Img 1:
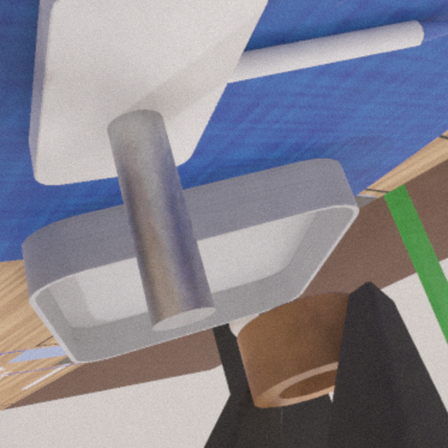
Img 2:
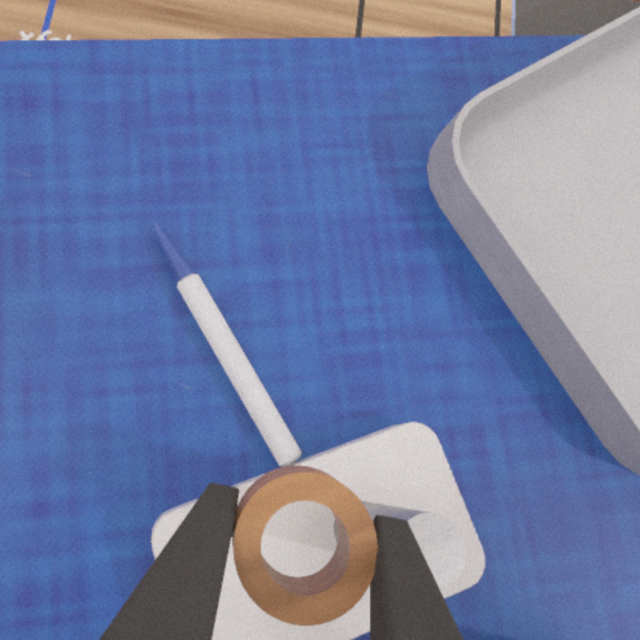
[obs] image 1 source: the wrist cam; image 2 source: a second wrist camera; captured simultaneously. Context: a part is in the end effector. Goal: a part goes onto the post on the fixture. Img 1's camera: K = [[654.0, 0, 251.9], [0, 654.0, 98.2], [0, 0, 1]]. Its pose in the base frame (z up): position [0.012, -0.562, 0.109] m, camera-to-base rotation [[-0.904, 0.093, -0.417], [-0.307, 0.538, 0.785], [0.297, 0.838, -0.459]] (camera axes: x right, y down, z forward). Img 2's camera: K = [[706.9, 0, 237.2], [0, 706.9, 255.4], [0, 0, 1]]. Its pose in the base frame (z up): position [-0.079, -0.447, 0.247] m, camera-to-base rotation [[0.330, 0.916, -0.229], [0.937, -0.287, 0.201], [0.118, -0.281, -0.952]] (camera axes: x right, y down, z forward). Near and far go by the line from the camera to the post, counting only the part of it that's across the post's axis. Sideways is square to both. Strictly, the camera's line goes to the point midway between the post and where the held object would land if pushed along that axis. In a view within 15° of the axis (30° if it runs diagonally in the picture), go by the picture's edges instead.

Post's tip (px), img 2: [431, 551]
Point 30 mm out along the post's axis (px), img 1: [215, 442]
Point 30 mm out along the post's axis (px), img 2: [489, 568]
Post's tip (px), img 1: [184, 319]
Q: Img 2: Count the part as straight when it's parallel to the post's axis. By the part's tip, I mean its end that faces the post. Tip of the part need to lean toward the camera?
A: Yes
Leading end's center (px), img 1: [296, 319]
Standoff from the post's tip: 12 mm
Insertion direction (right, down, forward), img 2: [-0.12, 0.28, 0.95]
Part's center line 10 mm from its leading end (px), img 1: [311, 363]
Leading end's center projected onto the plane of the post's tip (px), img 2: [287, 528]
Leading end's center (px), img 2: [297, 533]
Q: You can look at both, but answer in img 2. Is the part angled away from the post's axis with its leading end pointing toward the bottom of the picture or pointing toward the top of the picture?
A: Up
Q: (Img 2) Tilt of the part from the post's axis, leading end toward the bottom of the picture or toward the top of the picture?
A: Up
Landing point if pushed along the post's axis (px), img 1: [279, 267]
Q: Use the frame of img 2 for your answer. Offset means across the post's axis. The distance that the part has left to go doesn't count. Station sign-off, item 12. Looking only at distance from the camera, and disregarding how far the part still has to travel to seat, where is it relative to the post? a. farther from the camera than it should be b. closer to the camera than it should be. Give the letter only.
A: b
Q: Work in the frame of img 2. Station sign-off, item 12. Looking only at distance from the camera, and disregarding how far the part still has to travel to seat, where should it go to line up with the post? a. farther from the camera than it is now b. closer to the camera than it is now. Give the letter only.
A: a
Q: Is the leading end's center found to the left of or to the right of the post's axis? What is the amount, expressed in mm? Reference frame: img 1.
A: Right, 26 mm
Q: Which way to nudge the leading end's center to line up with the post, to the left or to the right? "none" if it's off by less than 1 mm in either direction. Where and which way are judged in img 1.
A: Left
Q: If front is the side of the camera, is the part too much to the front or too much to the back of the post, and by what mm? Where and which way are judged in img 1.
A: Too much to the front, 23 mm.
